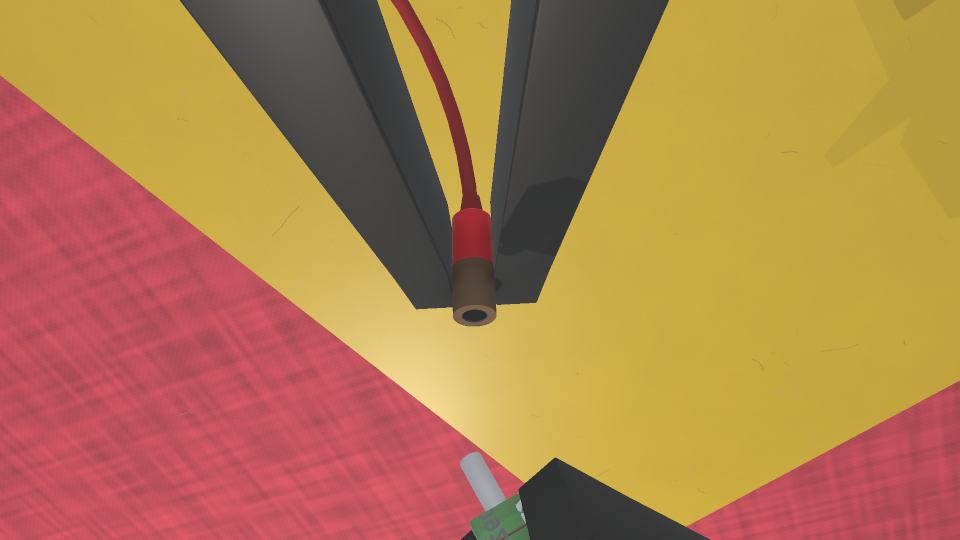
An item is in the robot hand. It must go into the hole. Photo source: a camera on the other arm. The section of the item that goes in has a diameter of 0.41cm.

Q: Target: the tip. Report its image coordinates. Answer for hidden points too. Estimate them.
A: (469, 458)
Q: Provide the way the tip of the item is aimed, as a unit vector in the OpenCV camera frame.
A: [-0.48, -0.66, 0.58]
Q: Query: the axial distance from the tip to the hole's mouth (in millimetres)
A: 27 mm
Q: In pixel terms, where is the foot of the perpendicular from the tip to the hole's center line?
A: (478, 453)
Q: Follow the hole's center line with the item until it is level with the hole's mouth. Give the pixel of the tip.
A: (466, 322)
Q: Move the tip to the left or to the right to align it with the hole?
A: Right
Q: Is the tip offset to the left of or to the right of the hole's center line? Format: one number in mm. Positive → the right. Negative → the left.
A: -2
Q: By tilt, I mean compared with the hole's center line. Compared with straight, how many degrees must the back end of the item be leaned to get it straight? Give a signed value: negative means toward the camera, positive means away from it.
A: +7°
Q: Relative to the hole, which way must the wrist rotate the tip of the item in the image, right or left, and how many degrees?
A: Right, 27 degrees
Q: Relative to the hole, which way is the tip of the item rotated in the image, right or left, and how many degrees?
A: Left, 27 degrees
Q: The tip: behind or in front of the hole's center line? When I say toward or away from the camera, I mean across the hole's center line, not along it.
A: Behind
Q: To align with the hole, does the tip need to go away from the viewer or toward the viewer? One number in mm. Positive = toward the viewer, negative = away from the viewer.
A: 2
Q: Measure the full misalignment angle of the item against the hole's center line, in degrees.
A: 28°
